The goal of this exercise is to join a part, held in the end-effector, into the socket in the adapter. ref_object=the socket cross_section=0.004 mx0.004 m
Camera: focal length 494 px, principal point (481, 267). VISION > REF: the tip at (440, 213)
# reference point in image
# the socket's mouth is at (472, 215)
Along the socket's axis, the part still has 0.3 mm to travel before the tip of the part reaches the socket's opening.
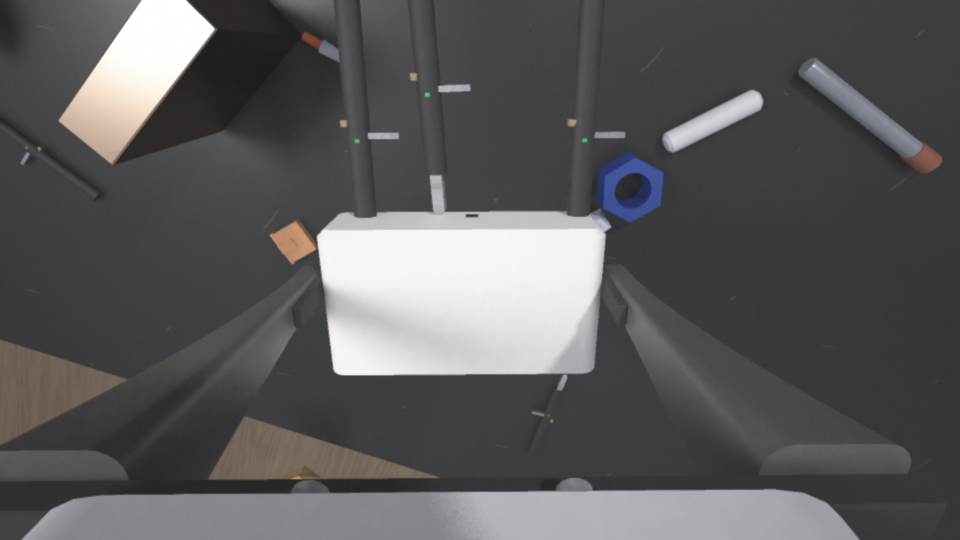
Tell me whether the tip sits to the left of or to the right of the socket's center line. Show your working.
Tip at (440, 213), socket at (472, 215)
Gap along the axis ≈ 0.3 mm
Pushed straight in, it lands at (440, 214)
Its miss has a component of 31.6 px left
Scale that way ≈ 3.17 px/mm
Offset = 31.6 / 3.17 = 10.0 mm
Final answer: left
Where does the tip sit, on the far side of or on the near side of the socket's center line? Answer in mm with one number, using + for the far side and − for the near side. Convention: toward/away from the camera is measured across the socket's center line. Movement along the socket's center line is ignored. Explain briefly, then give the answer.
Tip at (440, 213), socket at (472, 215)
Gap along the axis ≈ 0.3 mm
Pushed straight in, it lands at (440, 214)
Its miss has a component of 1.9 px to the far side
Scale that way ≈ 0.79 px/mm
Offset = 1.9 / 0.79 = 2.4 mm
Final answer: +2.4
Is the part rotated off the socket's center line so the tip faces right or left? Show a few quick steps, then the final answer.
Tip at (440, 213)
50 mm back along its center line: (424, 40)
If it were straight, that would be at (434, 40)
The difference has a component of 9.7 px left
At about 3.6 px/mm, that's 9.7 / 3.6 = 2.7 mm
Its back end leans asin(2.7 / 50) = 3° that way, so its tip points right
Final answer: right
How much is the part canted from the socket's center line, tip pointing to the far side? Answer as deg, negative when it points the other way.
+5
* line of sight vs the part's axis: 71°
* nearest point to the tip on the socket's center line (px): (472, 214)
